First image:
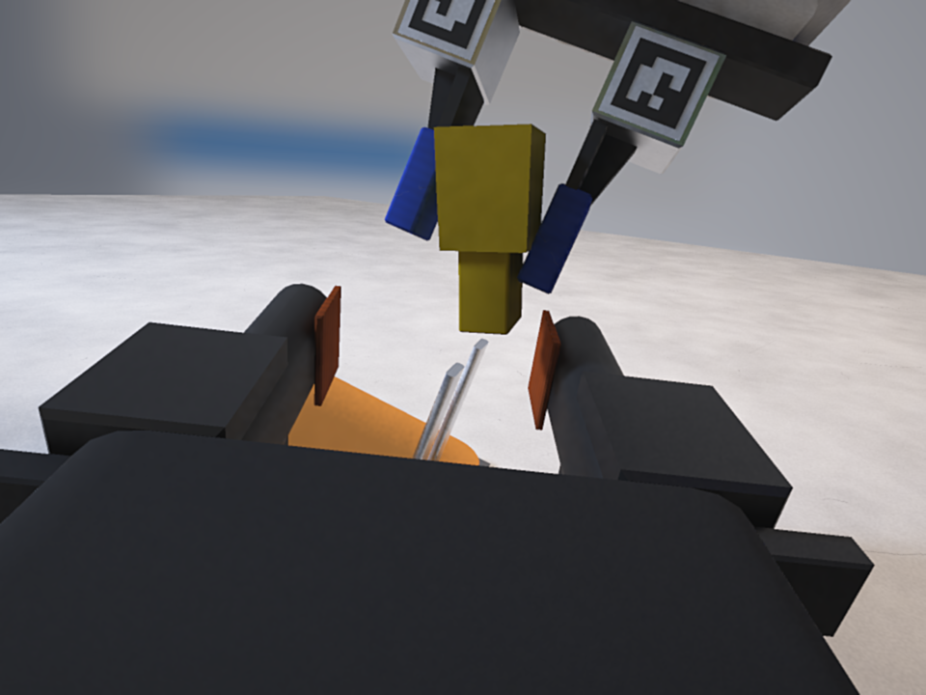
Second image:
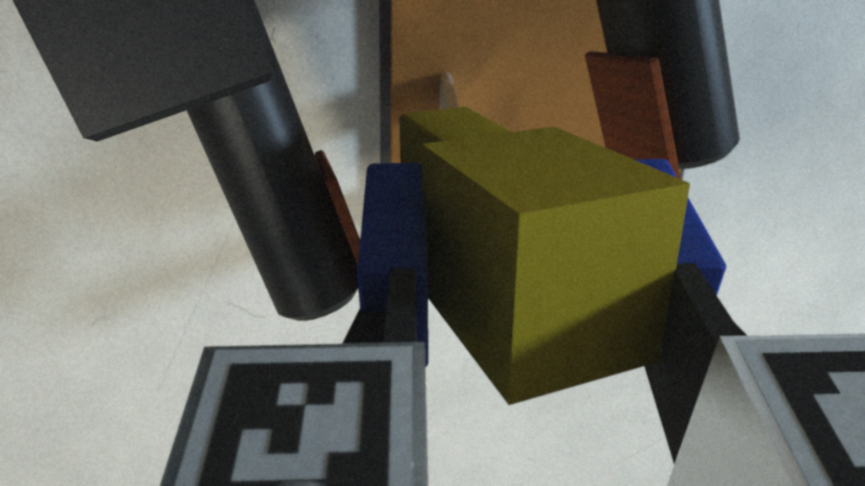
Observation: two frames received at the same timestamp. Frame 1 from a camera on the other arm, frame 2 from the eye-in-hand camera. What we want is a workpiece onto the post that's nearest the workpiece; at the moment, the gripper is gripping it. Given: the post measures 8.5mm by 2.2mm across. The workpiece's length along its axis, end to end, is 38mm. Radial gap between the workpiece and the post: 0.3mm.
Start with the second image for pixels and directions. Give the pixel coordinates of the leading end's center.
(434, 168)
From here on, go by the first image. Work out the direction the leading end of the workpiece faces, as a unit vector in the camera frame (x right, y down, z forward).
[0.01, 0.96, 0.27]
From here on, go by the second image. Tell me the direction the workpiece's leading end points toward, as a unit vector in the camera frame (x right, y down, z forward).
[-0.39, -0.40, 0.83]
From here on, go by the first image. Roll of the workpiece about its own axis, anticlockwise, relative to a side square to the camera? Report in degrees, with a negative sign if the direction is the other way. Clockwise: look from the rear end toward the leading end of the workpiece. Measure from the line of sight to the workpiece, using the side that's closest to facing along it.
-12
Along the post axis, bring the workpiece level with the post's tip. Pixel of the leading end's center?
(469, 378)
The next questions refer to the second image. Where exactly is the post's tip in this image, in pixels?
(456, 149)
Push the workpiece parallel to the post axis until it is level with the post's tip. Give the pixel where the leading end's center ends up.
(431, 141)
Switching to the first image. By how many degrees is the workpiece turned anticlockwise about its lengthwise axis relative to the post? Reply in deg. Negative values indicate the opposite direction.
+2
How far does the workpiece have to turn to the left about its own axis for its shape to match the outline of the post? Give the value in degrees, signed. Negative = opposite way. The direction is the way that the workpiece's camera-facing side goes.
+2
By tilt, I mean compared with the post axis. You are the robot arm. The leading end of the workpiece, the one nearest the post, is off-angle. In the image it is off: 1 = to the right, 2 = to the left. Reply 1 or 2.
1
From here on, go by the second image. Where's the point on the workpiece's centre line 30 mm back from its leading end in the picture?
(553, 261)
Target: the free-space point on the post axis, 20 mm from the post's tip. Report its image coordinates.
(465, 194)
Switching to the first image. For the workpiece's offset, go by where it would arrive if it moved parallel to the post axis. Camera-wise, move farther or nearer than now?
Farther
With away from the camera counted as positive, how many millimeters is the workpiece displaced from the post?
-1.8 mm
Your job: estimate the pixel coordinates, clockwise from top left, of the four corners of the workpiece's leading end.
(457, 332), (477, 315), (522, 317), (508, 335)
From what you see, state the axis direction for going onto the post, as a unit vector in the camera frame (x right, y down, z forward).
[-0.34, 0.86, 0.37]
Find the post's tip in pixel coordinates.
(455, 369)
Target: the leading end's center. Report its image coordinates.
(491, 324)
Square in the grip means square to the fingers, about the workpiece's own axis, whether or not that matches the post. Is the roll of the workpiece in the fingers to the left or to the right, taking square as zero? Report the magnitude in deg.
0°
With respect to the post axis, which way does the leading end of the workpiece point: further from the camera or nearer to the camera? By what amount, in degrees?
Nearer, 4°
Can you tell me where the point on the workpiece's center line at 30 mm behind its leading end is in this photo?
(493, 172)
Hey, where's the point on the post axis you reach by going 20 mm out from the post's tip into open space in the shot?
(488, 286)
